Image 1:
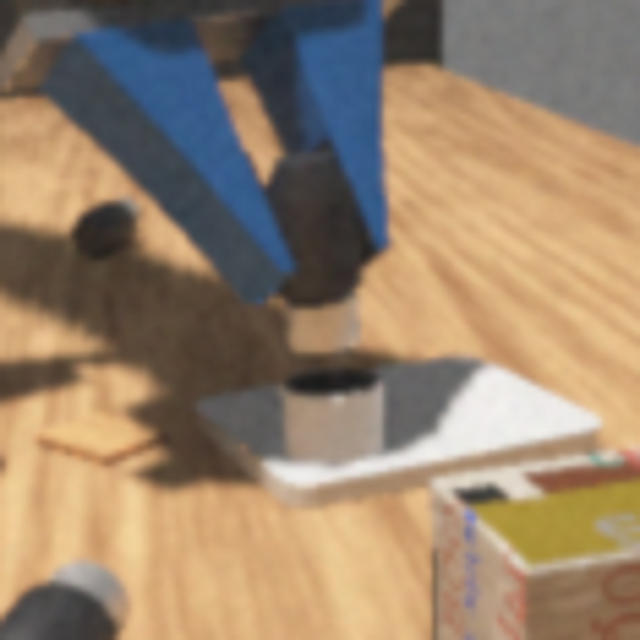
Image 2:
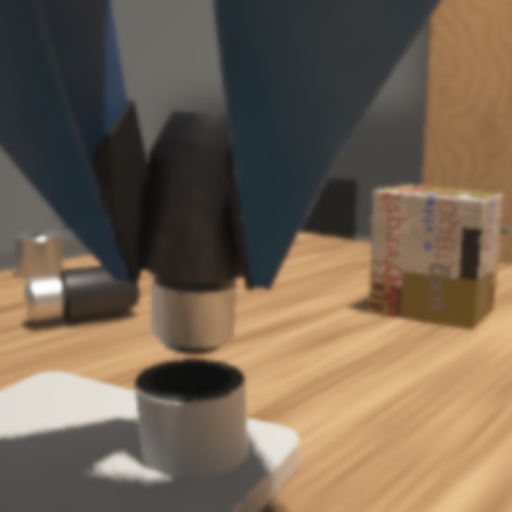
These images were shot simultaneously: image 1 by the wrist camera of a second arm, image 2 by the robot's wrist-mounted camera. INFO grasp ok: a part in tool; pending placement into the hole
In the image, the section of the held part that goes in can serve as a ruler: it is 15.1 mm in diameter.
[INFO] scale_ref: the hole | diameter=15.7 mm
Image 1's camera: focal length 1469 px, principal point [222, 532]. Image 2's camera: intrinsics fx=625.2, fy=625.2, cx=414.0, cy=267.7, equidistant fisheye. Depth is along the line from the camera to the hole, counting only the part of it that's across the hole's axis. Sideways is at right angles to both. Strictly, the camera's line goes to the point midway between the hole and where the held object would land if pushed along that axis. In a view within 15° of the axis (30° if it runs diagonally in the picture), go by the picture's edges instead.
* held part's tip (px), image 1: [326, 351]
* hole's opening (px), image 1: [331, 381]
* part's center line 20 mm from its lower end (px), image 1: [315, 258]
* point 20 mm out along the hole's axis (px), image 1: [327, 289]
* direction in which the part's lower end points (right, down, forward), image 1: [0.14, 0.90, 0.42]
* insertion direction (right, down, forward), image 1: [0.07, 0.92, 0.39]
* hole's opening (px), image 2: [189, 378]
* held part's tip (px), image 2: [192, 343]
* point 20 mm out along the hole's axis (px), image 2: [184, 271]
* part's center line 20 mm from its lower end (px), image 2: [197, 233]
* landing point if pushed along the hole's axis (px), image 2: [194, 379]
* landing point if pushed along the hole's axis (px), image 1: [328, 382]
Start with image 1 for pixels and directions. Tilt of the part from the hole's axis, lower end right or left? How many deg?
4° right
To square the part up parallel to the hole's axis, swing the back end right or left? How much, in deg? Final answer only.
4° right
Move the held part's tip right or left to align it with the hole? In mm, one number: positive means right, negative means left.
+1
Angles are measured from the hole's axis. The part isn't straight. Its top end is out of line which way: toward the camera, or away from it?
toward
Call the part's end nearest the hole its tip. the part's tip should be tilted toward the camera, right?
yes
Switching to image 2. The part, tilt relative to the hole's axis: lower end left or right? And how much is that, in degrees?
4° left
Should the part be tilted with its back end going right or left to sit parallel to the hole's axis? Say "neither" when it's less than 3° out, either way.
left
